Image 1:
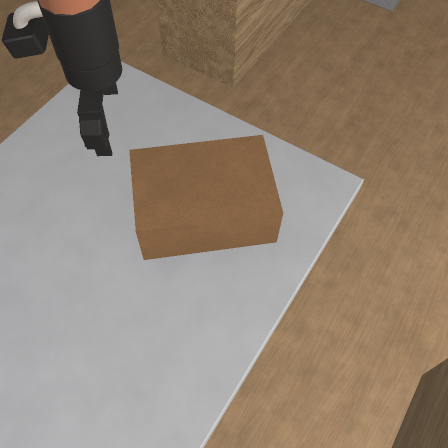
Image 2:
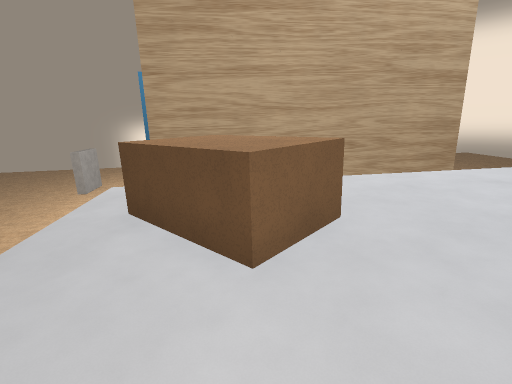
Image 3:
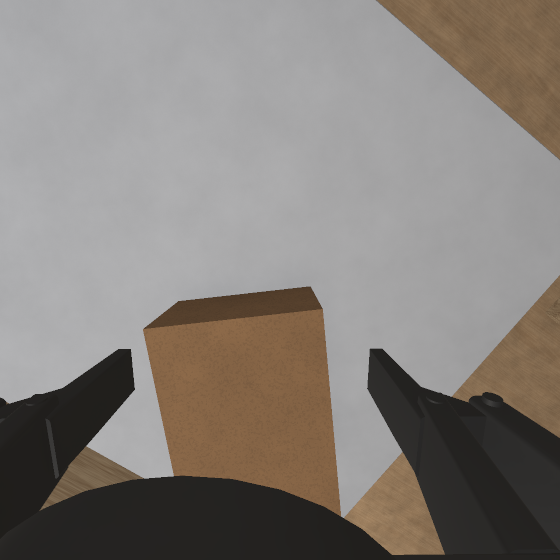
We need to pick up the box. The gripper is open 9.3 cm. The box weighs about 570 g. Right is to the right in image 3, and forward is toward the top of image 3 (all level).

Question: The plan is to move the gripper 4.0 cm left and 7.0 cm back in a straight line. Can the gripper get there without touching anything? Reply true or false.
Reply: true
